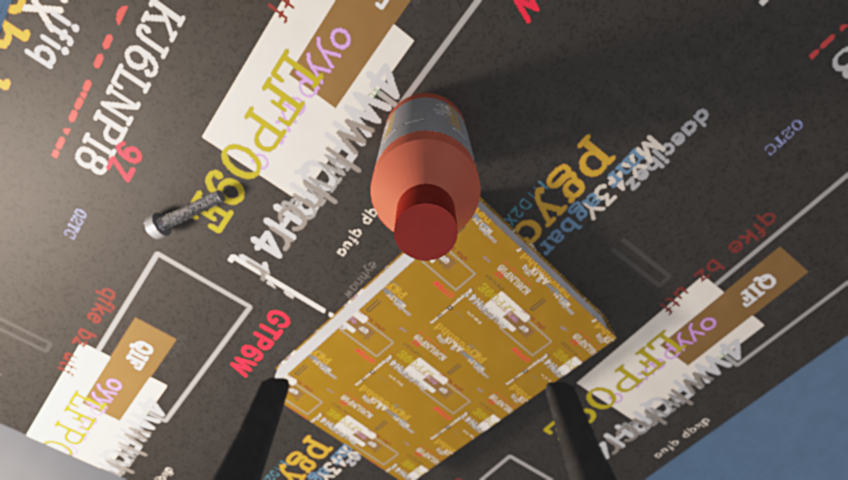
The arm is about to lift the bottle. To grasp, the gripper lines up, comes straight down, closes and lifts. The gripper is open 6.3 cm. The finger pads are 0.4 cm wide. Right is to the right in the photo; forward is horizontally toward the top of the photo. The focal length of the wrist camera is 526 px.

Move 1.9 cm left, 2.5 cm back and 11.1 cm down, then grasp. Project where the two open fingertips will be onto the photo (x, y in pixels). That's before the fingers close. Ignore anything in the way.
[311, 254] and [449, 257]

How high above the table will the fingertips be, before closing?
15.3 cm

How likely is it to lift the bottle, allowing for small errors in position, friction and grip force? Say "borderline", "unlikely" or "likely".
unlikely

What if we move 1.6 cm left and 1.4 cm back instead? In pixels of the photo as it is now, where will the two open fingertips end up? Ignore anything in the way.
[233, 425] and [477, 429]

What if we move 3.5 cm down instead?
[315, 303] and [522, 307]
